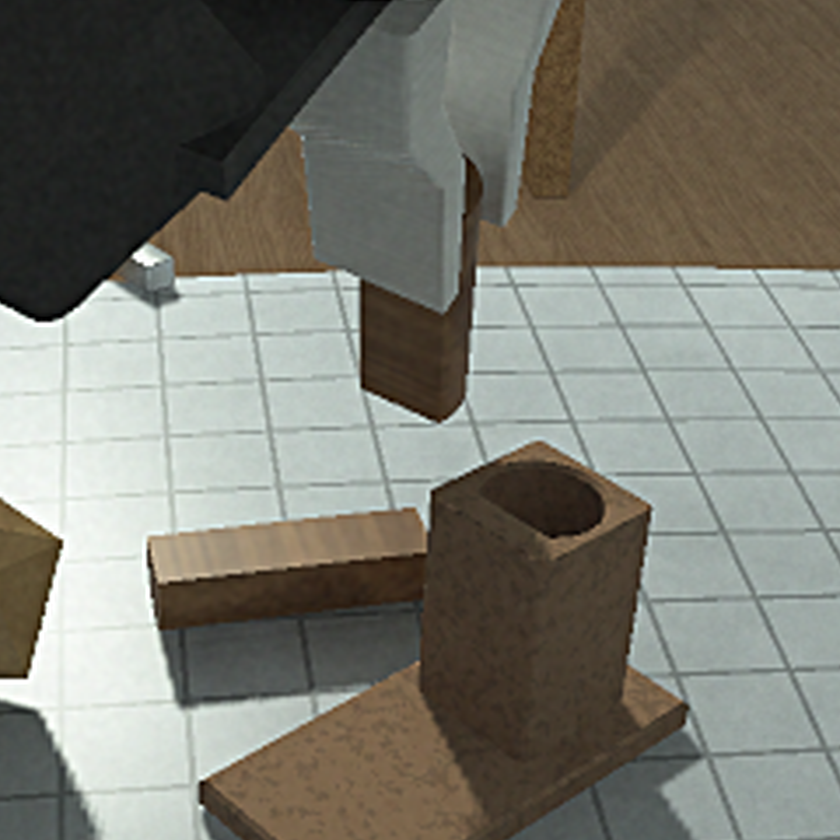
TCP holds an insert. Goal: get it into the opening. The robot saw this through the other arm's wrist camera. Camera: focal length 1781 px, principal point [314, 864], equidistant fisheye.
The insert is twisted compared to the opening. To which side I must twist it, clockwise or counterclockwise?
Clockwise
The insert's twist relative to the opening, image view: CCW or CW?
CCW
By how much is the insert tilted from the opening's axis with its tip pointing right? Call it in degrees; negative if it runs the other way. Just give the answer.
-1
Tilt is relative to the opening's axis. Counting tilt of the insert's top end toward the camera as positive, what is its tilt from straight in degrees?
25°
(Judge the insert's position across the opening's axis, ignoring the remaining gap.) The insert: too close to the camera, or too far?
Too far
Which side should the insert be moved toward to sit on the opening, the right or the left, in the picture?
right
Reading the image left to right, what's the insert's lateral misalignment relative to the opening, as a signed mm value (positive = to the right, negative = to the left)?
-23.2 mm
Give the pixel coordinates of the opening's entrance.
[541, 498]
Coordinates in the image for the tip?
[413, 384]
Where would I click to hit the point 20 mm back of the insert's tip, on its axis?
[415, 315]
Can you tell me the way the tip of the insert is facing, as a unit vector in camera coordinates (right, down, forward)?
[0.03, 0.34, 0.94]
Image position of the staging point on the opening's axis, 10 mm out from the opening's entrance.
[547, 446]
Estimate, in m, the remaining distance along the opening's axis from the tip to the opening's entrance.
0.0045 m
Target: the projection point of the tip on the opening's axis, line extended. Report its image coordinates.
[544, 474]
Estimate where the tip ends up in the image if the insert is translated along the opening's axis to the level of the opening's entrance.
[412, 406]
